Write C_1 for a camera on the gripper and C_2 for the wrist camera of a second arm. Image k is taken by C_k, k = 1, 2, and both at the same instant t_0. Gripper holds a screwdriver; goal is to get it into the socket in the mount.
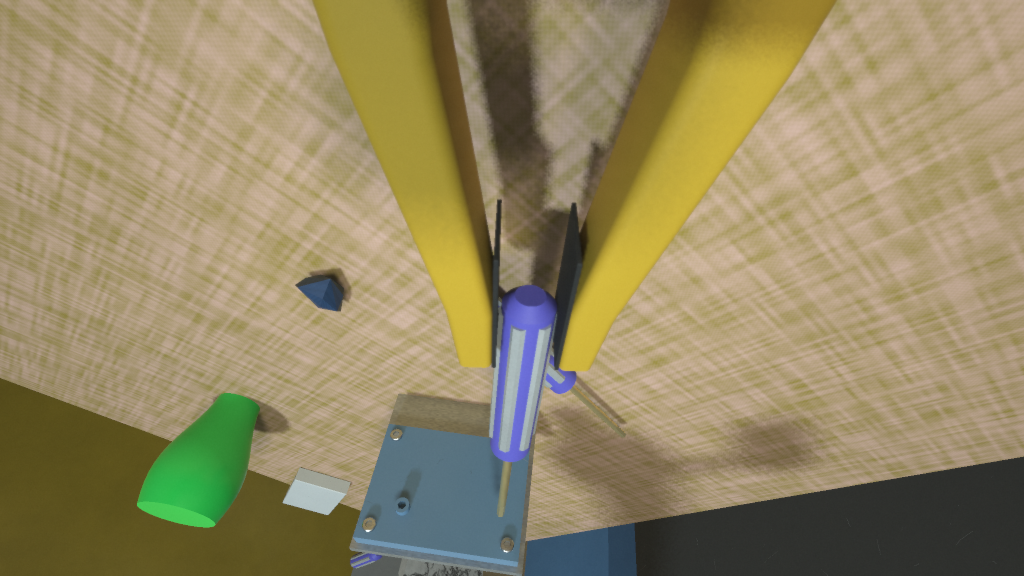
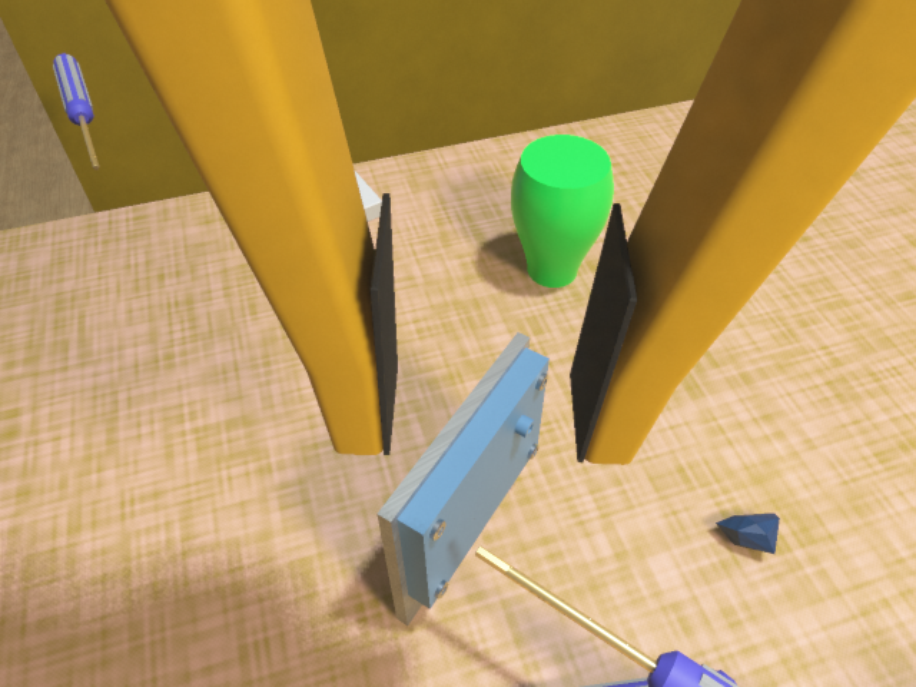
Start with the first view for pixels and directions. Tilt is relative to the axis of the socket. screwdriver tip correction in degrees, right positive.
2.8
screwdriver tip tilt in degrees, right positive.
-2.8
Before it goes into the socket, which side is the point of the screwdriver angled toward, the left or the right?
It's angled toward the left.
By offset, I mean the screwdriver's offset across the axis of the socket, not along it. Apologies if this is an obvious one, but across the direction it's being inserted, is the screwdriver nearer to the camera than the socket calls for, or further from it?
nearer
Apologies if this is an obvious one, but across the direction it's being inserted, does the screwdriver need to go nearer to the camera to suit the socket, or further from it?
further
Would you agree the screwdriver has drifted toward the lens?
Yes
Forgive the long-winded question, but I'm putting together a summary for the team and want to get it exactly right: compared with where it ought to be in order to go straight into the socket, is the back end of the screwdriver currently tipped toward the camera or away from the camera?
Away
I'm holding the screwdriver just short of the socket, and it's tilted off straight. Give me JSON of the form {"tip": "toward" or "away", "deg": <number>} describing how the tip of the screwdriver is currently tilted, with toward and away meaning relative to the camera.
{"tip": "toward", "deg": 4.9}
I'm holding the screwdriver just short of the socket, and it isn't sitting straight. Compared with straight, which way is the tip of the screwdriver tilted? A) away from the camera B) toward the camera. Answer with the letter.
B
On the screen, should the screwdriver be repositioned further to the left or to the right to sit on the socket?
It should be repositioned further to the left.
